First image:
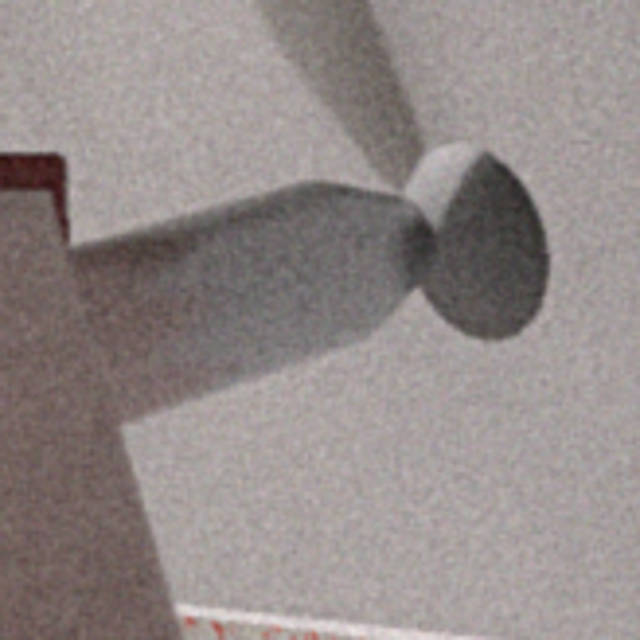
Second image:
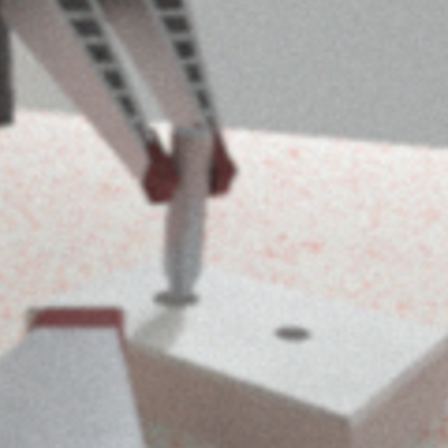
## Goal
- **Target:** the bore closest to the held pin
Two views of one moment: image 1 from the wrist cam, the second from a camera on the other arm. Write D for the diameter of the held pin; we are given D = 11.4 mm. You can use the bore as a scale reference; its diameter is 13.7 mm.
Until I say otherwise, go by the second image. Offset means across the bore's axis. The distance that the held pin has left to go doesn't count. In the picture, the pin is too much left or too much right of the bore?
Too much right
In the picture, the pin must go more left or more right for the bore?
More left
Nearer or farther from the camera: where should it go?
farther
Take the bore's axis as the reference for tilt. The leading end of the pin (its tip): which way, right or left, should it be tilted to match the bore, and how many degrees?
Right, 3°
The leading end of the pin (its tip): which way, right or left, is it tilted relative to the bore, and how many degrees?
Left, 3°
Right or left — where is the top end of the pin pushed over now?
It is pushed over to the right.
